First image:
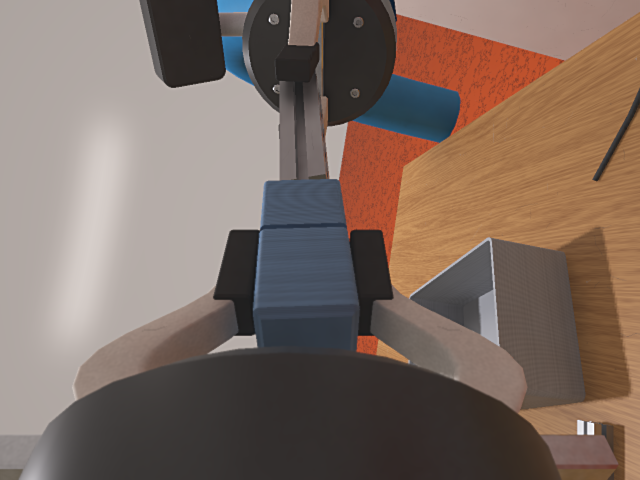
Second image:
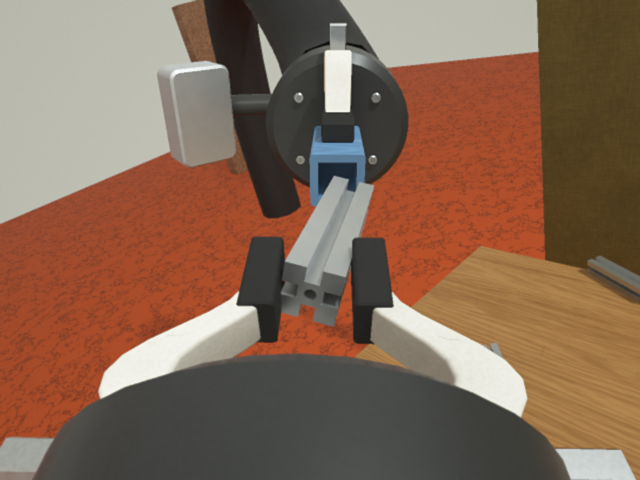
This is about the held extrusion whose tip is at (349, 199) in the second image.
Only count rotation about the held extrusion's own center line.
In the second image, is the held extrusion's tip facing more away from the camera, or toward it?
Away

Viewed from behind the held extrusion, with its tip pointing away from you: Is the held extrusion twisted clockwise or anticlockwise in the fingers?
Clockwise

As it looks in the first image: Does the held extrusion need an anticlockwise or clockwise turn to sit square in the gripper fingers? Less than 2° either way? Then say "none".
Clockwise

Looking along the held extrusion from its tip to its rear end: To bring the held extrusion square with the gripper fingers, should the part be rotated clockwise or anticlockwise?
Clockwise

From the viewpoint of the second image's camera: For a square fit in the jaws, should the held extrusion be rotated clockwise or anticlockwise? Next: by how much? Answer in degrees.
10° anticlockwise
